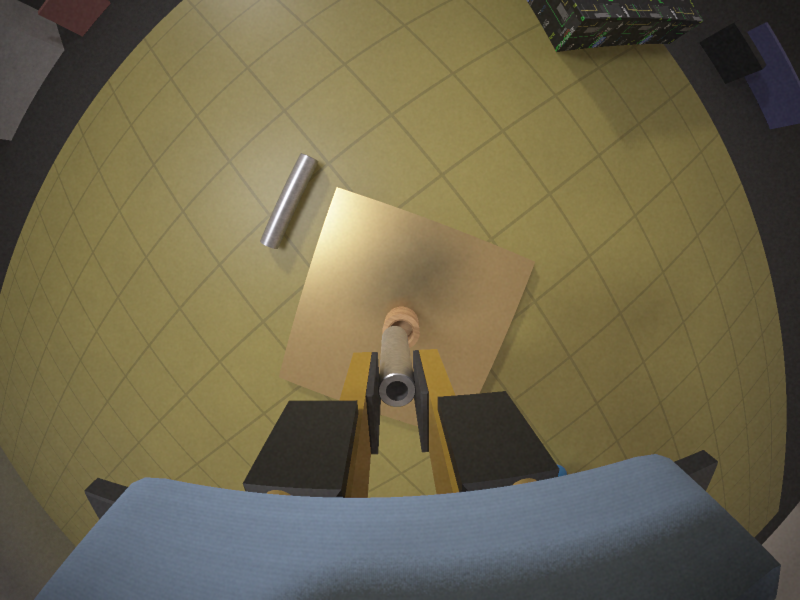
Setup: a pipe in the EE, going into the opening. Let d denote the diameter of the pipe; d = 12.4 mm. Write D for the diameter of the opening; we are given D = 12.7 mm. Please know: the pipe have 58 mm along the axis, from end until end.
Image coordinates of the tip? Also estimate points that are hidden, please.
(394, 338)
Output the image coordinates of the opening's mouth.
(401, 332)
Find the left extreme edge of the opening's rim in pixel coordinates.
(389, 331)
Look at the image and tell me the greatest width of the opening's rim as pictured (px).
24 px
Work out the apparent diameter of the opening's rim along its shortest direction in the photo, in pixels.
23 px
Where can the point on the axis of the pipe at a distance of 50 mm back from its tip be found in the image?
(396, 380)
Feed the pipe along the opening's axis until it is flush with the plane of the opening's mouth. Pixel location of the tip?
(395, 328)
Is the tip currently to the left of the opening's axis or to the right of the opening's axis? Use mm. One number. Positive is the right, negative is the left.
-2.9
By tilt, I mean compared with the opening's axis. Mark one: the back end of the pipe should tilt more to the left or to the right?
left
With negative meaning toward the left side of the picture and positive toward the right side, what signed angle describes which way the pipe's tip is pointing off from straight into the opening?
-3°
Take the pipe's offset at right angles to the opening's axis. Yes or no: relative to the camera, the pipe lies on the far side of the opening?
No
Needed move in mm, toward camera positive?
-2.1 mm
